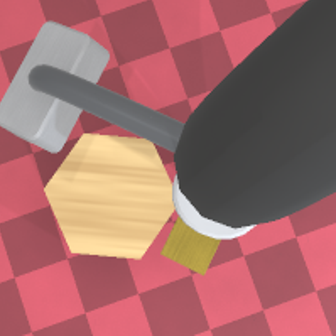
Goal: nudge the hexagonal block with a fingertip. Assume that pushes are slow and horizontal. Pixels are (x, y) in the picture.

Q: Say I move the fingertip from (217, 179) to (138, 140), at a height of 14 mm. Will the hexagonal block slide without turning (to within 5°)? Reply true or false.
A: false
